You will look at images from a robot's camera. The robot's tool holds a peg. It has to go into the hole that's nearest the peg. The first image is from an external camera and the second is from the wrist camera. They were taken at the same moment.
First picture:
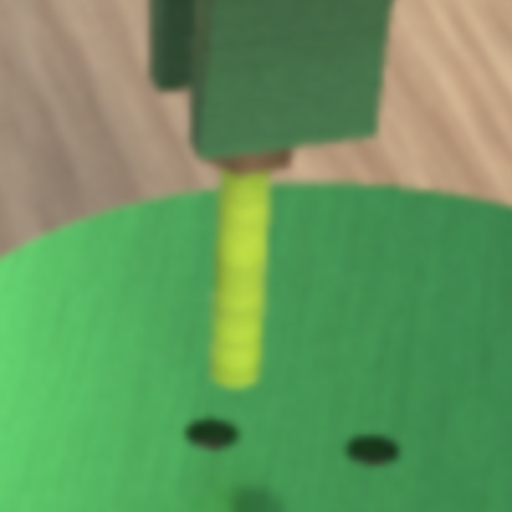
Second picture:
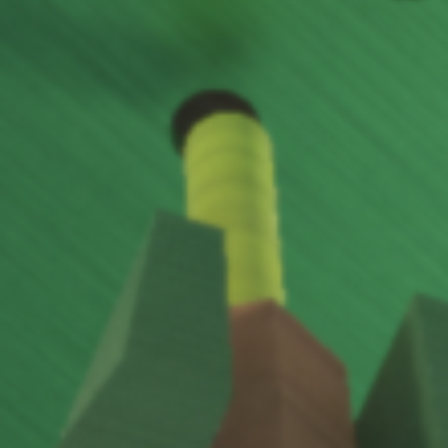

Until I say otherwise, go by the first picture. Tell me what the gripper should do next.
Move the peg 2.4 mm left and 1.1 mm towards the camera. Then push it straight in.
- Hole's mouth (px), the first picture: (211, 433)
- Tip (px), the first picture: (234, 372)
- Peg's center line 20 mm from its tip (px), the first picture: (241, 235)
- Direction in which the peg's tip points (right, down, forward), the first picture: [-0.05, 0.91, 0.42]
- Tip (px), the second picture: (228, 151)
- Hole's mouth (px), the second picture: (215, 130)
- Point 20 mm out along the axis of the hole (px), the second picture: (221, 258)
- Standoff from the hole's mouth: 8.6 mm
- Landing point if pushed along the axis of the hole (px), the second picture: (225, 100)
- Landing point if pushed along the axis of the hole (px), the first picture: (231, 430)
